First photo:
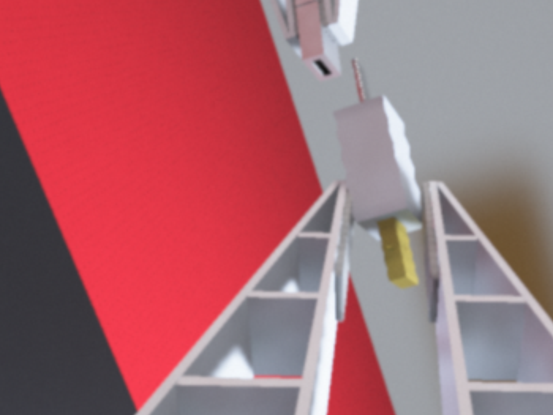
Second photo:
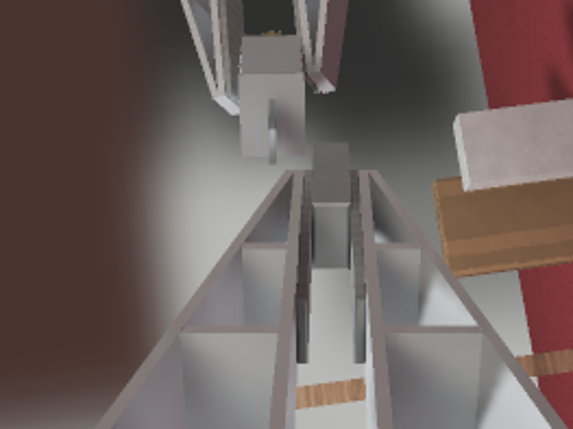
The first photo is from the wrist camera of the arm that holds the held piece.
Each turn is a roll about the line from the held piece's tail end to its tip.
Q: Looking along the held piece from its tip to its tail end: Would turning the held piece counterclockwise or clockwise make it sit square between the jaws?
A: counterclockwise
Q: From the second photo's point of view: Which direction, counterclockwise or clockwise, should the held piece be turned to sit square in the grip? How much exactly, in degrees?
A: counterclockwise, 18°
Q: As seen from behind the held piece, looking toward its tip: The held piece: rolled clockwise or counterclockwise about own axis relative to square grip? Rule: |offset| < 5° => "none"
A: counterclockwise
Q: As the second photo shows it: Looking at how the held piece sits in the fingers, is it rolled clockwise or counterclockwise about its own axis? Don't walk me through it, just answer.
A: clockwise
